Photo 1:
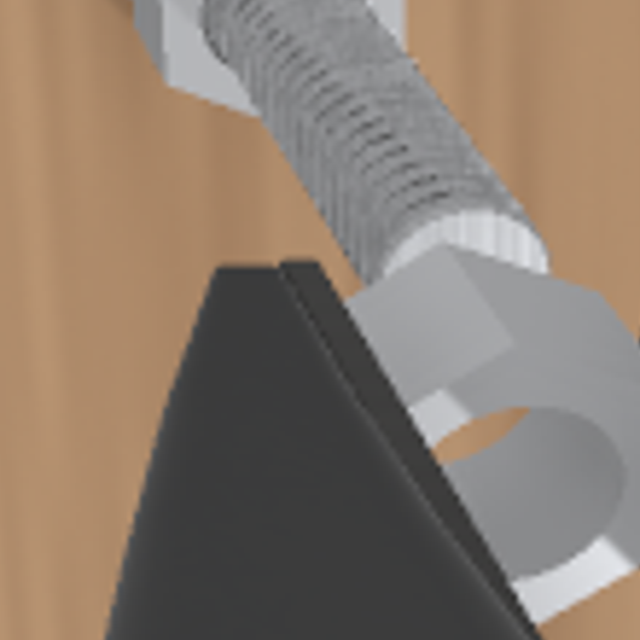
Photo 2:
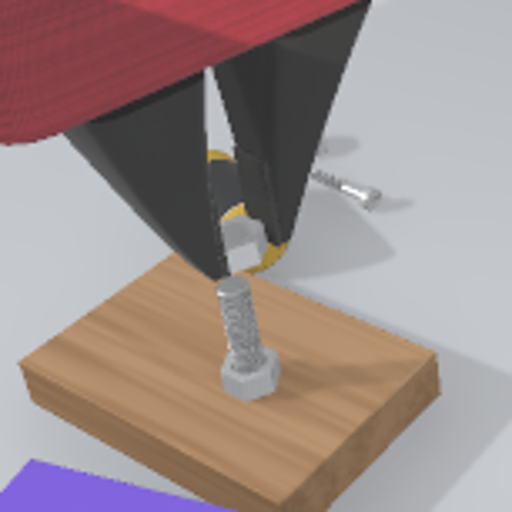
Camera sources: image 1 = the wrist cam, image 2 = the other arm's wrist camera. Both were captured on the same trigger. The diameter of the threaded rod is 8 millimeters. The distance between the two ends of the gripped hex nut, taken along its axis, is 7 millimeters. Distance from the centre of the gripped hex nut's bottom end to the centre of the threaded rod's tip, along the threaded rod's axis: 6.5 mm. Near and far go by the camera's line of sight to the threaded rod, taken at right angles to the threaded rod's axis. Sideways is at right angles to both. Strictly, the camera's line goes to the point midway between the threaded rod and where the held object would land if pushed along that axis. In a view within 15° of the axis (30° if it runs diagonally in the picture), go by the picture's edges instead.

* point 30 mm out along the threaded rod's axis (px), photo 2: [209, 181]
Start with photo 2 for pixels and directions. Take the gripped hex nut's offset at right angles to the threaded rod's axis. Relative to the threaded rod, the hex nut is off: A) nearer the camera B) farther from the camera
B
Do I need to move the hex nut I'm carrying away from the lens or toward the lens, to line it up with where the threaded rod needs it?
I need to move it toward the lens.
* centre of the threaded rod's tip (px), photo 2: [232, 285]
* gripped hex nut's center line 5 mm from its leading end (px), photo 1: [492, 464]
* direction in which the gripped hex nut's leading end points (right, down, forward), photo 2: [0.11, 0.85, 0.52]
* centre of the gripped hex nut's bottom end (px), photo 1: [439, 381]
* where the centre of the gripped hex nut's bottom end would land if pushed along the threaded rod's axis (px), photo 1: [381, 288]
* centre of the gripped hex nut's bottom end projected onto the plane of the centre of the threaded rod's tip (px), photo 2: [243, 277]
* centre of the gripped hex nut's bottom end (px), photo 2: [238, 255]
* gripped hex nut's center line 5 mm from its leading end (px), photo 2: [234, 238]
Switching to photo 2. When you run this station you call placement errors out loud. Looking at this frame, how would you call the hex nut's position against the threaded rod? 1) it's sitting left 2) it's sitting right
2
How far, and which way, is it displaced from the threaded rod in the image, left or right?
2.9 mm right
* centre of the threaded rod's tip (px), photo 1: [464, 281]
